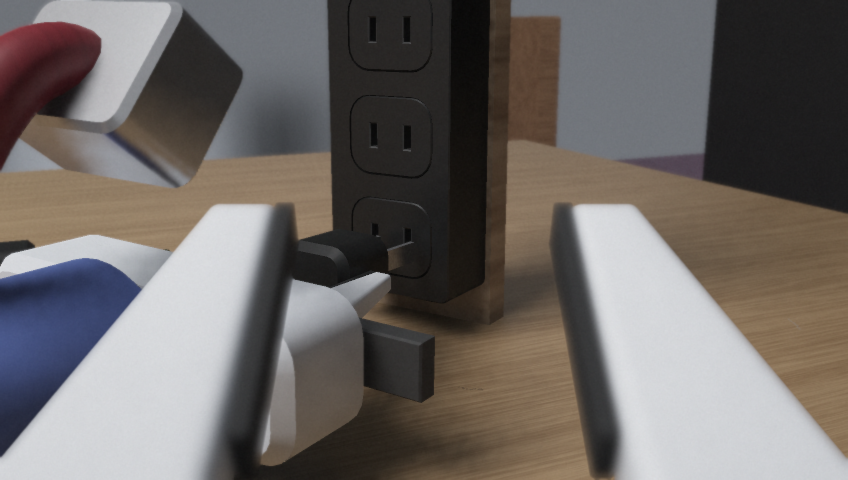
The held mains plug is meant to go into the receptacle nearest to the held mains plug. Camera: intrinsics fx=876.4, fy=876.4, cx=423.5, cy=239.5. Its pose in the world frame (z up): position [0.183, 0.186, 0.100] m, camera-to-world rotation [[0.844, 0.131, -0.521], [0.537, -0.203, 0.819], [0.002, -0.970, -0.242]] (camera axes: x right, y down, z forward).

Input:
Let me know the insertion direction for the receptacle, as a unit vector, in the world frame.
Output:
[0.00, 1.00, 0.00]
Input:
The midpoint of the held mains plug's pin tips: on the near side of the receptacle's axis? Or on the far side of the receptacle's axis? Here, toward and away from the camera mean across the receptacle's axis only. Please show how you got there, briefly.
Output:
Tip at [395, 248], receptacle at [390, 237]
Gap along the axis ≈ 2.7 mm
Pushed straight in, it lands at [400, 246]
Its miss has a component of 6.4 px to the near side
Scale that way ≈ 2.5 px/mm
Offset = 6.4 / 2.5 = 2.6 mm
Final answer: near side
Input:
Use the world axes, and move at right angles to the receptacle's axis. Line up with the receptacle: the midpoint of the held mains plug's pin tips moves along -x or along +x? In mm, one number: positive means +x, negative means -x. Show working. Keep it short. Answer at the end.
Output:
Move toward the bottom of the picture ≈ -3.8 mm, along [0.41, 0.00, -0.91]
Move to the far side ≈ 2.5 mm, along [-0.91, 0.00, -0.41]
x: -3.8 × 0.41 + 2.5 × -0.91 = -3.8 mm
Final answer: -3.8
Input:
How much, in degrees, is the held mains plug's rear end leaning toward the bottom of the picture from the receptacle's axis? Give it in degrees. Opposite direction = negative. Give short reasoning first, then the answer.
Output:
Tip at [395, 248]
30 mm back along its center line: [336, 267]
If it were straight, that would be at [337, 270]
The difference has a component of 2.2 px toward the top of the picture
At about 3.46 px/mm, that's 2.2 / 3.46 = 0.6 mm
Its rear end leans asin(0.6 / 30) = 1° that way, so its tip points toward the bottom of the picture
Final answer: -1
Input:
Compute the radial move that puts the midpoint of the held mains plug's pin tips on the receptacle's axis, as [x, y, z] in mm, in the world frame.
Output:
[-3.9, 0.0, 2.4]
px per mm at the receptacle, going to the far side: 2.5
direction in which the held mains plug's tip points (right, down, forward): [0.54, -0.18, 0.82]
